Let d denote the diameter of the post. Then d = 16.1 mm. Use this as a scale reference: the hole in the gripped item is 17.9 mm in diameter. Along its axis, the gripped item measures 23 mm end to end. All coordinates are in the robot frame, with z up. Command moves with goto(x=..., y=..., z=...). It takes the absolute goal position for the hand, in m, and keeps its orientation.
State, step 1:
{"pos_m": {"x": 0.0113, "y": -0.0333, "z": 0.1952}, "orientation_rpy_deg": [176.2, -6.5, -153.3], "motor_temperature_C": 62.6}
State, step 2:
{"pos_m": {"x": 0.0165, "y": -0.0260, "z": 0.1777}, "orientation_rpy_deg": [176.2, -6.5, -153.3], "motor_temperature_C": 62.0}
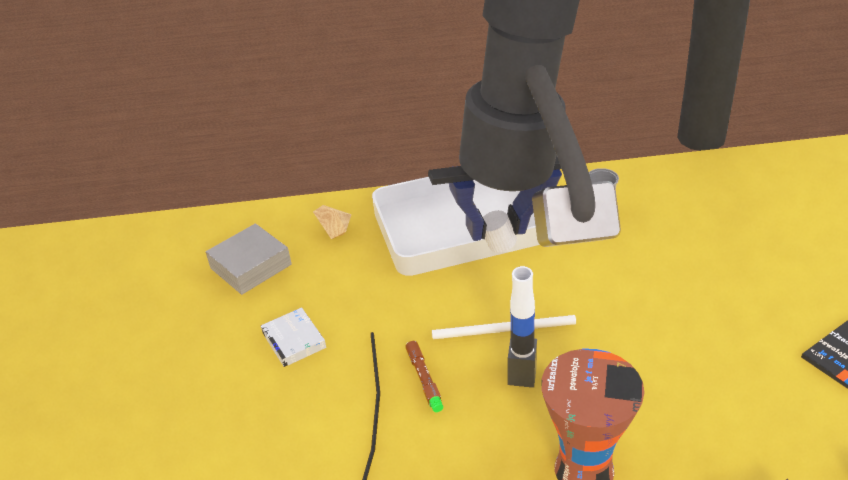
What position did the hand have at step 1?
{"x": 0.0113, "y": -0.0333, "z": 0.1952}
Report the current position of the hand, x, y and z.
{"x": 0.0165, "y": -0.0260, "z": 0.1777}
